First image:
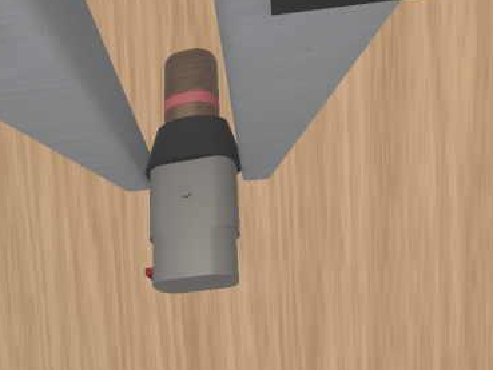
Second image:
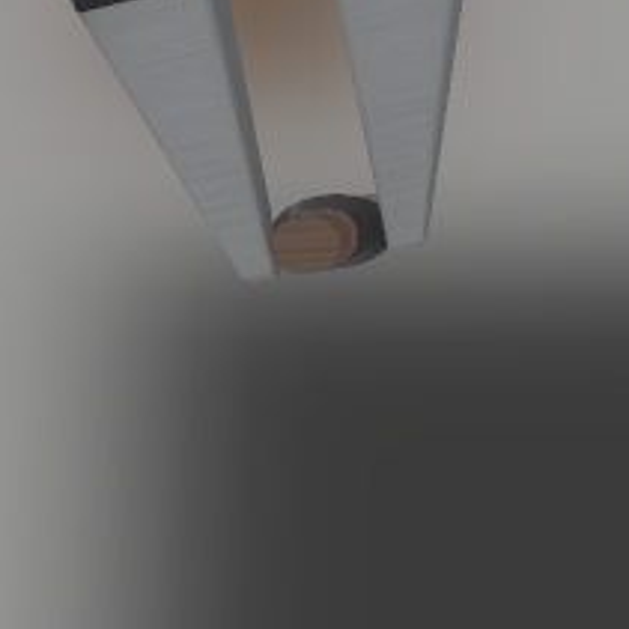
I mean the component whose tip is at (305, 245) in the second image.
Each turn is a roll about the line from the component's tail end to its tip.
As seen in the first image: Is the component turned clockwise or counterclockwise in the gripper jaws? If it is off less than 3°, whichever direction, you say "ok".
Counterclockwise

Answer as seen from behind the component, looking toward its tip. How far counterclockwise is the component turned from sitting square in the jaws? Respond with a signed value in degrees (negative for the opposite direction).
9
